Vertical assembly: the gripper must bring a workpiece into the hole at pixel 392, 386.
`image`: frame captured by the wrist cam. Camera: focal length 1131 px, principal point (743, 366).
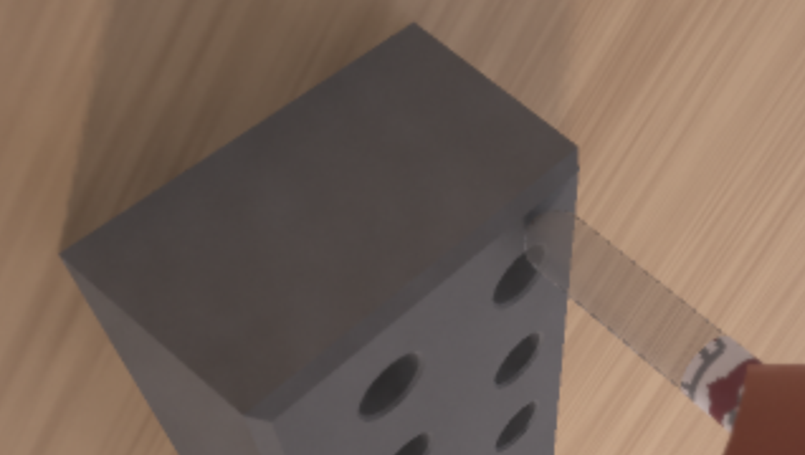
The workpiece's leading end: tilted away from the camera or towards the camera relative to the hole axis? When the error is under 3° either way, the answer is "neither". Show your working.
If it were straight, the workpiece would be seen about 67° from end-on
It's seen about 53° from end-on
Its tail end leans 67 - 53 = 14° towards the camera, so its leading end points away from the camera
Final answer: Away
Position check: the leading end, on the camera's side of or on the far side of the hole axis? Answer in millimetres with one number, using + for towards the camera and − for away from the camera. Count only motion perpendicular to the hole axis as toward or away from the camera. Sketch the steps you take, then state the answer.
Leading end at (537, 226), hole at (392, 386)
Gap along the axis ≈ 0.4 mm
Pushed straight in, it lands at (535, 225)
Its miss has a component of 3.1 px away from the camera
Scale that way ≈ 3.08 px/mm
Offset = 3.1 / 3.08 = 1.0 mm
Final answer: -1.0
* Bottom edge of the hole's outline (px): (366, 417)
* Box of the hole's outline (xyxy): [361, 355, 422, 418]
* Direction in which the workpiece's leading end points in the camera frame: [-0.71, -0.57, 0.41]
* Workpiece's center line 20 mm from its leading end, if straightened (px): (653, 317)
